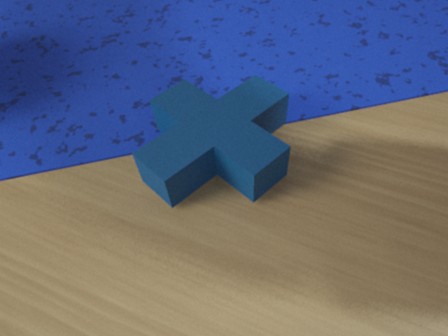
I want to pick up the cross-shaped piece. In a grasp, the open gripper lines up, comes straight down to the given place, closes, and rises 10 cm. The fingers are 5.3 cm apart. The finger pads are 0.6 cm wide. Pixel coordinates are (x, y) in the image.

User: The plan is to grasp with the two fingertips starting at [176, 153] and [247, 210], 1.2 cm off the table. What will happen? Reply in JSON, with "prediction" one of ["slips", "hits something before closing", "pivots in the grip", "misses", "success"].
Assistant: {"prediction": "hits something before closing"}
